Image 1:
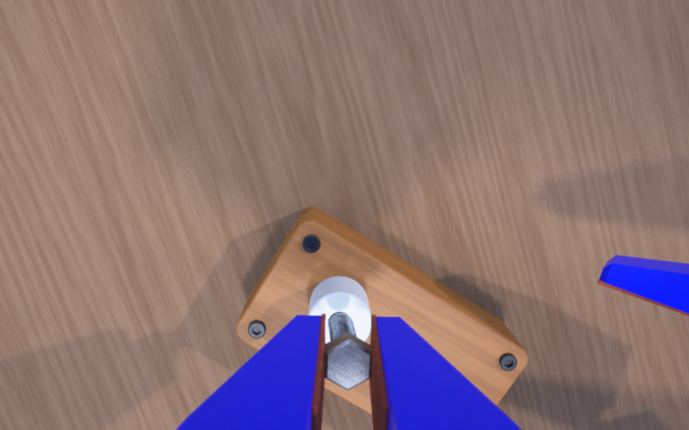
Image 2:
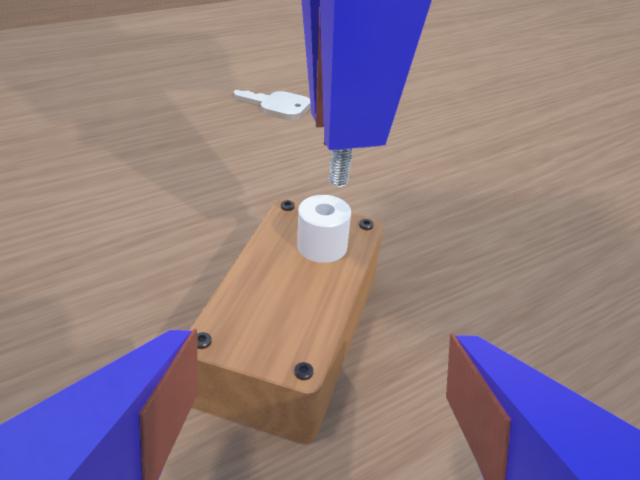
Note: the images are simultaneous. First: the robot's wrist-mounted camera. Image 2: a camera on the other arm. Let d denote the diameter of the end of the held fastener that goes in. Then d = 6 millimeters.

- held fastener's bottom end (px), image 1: x=340, y=324
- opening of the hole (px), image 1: x=339, y=323
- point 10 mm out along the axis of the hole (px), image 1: x=340, y=338
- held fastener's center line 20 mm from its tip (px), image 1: x=346, y=357
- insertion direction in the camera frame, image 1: [-0.02, -0.18, 0.98]
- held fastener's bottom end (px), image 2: x=338, y=181
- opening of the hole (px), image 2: x=324, y=209
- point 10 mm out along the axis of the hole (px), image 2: x=326, y=182
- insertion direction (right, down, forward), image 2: [-0.05, 0.77, 0.64]
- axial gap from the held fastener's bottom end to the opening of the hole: 10.0 mm
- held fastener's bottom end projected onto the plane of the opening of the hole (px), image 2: x=335, y=208
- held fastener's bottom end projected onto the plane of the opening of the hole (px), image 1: x=340, y=310
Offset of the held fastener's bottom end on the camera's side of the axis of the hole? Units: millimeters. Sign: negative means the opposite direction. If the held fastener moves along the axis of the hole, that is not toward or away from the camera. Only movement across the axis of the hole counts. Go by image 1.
3.5
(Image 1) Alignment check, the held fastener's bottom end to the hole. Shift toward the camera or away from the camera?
away
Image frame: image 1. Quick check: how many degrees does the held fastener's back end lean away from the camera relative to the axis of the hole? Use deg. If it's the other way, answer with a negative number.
-1
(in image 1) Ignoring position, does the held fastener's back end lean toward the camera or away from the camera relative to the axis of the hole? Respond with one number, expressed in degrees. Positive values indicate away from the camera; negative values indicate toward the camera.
-1
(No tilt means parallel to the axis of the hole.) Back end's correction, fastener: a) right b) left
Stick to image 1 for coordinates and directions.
b
